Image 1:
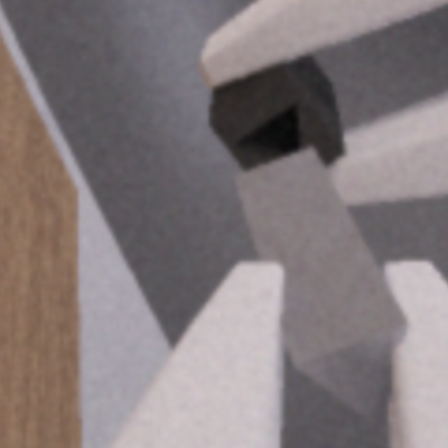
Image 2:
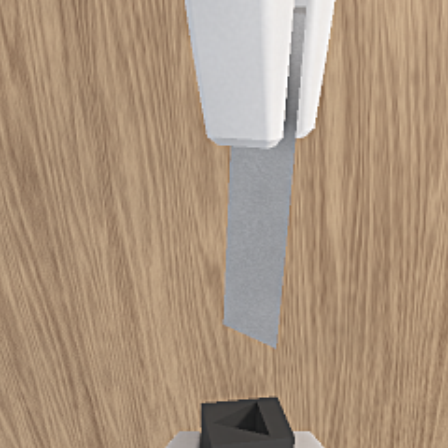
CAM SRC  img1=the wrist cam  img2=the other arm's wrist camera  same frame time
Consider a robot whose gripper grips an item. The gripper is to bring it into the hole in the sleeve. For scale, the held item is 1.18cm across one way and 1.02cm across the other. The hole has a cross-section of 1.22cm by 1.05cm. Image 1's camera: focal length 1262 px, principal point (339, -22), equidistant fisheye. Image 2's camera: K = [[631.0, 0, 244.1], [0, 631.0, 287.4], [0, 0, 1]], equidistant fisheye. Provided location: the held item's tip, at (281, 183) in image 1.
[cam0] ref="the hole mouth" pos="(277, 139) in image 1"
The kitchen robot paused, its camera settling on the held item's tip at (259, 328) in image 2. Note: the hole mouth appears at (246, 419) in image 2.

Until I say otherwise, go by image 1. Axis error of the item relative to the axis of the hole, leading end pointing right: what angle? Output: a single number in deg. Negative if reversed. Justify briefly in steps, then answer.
Leading end at (281, 183)
50 mm back along its center line: (348, 340)
If it were straight, that would be at (293, 374)
The difference has a component of 56.8 px right
At about 9.74 px/mm, that's 56.8 / 9.74 = 5.8 mm
Its rear end leans asin(5.8 / 50) = 7° that way, so its leading end points left
Answer: -7

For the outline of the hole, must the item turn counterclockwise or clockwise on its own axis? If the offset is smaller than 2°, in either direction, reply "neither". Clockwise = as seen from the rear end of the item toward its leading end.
counterclockwise

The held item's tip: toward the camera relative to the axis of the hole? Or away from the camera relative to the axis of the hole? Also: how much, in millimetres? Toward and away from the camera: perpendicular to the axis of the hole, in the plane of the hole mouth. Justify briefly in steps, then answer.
Image 1: leading end at (281, 183), hole at (277, 139)
Image 2: leading end at (259, 328), hole at (246, 419)
Let g be the gap along the axis, d the offset away from image 1's camera, and s the offset to the right in image 1
s ≈ 0.1 mm
In image 1 it looks 6.1 mm out along the axis: 0.37 g + 0.93 d = 6.1
In image 2 it looks 17.1 mm out along the axis: 0.81 g + 0.19 d - 0.55 s = 17.1
Solving: g = 21.7 mm, d = -2.1 mm
Answer: toward, 2.1 mm

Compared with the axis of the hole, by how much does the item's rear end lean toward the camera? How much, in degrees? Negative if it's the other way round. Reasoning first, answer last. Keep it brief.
Leading end at (281, 183)
50 mm back along its center line: (348, 340)
If it were straight, that would be at (293, 374)
The difference has a component of 28.2 px toward the camera
At about 8.19 px/mm, that's 28.2 / 8.19 = 3.4 mm
Its rear end leans asin(3.4 / 50) = 4° that way, so its leading end points away from the camera
Answer: 4
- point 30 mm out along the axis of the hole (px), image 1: (282, 221)
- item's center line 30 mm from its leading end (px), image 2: (271, 176)
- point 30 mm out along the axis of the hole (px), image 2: (251, 285)
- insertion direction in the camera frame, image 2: [-0.03, 0.91, 0.41]
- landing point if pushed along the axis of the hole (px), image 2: (255, 422)
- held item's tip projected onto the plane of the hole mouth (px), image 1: (277, 127)
